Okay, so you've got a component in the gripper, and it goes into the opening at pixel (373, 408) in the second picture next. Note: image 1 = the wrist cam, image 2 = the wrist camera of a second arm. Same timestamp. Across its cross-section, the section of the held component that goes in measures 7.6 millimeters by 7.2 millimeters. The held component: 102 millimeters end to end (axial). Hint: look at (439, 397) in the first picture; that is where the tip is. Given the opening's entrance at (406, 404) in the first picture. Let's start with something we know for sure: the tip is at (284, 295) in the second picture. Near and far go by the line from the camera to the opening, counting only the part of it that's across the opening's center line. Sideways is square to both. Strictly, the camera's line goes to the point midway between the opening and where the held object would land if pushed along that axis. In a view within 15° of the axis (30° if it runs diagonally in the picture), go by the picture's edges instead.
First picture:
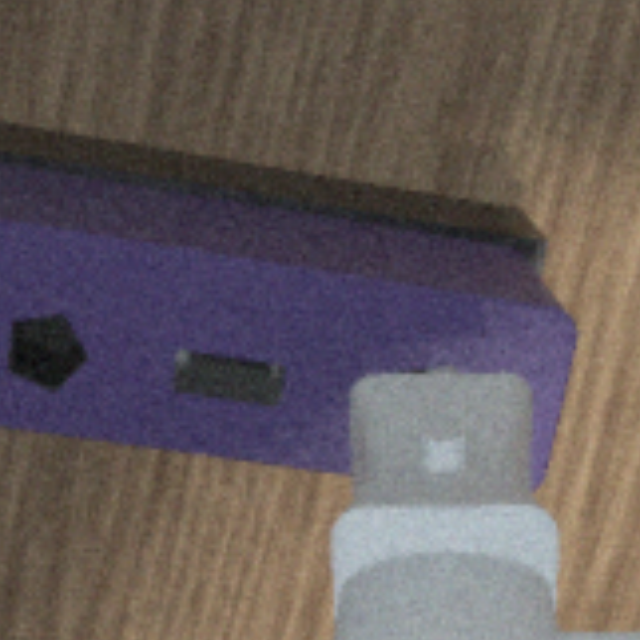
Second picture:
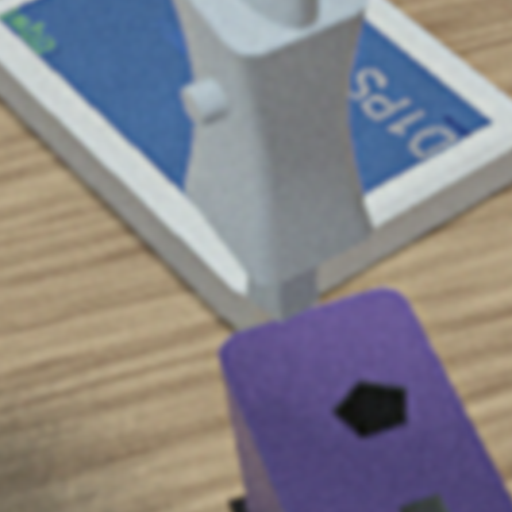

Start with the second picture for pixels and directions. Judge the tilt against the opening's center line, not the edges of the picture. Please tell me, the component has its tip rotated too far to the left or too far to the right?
Too far to the left.

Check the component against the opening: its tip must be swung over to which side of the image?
Right

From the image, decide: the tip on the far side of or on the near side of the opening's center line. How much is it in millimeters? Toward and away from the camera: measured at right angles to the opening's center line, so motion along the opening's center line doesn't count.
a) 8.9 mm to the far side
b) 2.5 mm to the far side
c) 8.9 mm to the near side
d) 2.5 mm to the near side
d

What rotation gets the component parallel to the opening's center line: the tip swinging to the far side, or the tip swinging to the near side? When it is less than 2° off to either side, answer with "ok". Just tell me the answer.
Near side

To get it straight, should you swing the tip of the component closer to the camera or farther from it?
closer

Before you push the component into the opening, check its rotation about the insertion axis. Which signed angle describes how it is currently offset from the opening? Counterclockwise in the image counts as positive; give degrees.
+12°

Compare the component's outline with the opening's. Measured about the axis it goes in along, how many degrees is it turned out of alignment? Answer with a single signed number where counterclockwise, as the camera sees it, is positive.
+12 degrees
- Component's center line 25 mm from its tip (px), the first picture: (442, 486)
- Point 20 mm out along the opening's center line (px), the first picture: (426, 462)
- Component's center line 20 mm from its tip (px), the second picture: (276, 172)
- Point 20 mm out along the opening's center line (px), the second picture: (358, 289)
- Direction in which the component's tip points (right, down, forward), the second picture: [-0.09, 0.64, 0.76]
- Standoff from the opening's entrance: 23.3 mm
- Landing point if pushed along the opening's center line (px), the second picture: (306, 434)
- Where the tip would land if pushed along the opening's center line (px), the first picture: (414, 336)

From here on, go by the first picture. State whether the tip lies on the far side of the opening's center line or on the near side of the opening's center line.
Near side

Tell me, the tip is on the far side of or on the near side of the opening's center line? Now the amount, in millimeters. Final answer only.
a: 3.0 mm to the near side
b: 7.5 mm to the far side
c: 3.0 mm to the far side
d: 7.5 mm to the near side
d
